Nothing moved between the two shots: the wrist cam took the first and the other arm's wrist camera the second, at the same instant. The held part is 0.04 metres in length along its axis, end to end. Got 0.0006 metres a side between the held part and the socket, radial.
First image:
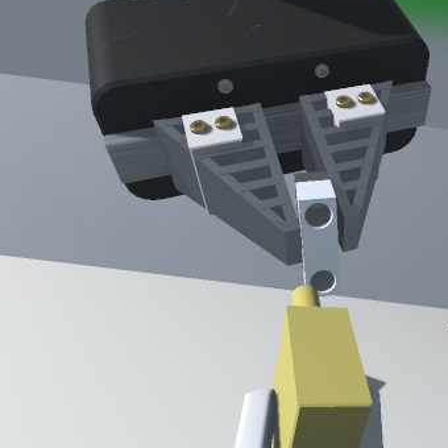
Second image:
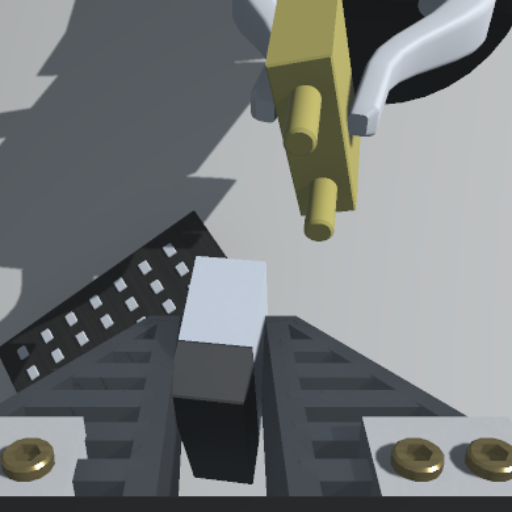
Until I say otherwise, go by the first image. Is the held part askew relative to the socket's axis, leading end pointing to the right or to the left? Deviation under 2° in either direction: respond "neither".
neither
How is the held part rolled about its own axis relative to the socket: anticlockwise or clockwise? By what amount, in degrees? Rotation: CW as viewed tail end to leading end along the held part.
12° clockwise
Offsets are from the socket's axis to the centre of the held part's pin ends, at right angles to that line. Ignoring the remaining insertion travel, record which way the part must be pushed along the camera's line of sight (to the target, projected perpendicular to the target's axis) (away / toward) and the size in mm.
Toward, 3.5 mm
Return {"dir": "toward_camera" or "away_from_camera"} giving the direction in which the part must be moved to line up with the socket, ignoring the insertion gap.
{"dir": "toward_camera"}
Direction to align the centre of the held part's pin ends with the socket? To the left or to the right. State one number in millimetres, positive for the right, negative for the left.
9.7
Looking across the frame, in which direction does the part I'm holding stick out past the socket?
To the left.
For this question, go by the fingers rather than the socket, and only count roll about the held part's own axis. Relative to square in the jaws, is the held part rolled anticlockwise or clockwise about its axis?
Clockwise
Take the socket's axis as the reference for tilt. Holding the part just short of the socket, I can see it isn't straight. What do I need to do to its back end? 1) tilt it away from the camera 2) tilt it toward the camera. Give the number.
2
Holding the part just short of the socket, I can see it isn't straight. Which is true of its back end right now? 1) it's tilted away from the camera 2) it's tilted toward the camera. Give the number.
1
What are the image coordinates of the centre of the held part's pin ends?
(297,330)
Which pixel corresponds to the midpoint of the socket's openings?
(320,249)
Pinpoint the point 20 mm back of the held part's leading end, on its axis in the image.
(306,392)
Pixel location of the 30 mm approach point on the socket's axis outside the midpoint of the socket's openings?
(332,303)
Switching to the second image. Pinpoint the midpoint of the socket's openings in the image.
(237,318)
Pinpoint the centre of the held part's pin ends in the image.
(309,191)
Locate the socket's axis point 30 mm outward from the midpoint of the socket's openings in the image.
(259,187)
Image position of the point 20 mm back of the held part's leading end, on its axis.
(316,127)
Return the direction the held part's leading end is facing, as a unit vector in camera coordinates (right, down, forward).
[-0.14, 0.83, -0.54]
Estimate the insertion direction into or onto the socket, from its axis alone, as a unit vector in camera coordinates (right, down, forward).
[-0.15, 0.88, -0.44]
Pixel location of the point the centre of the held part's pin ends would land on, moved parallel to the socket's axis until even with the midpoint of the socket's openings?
(290,335)
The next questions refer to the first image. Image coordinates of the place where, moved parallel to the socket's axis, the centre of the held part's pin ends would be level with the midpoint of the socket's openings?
(290,265)
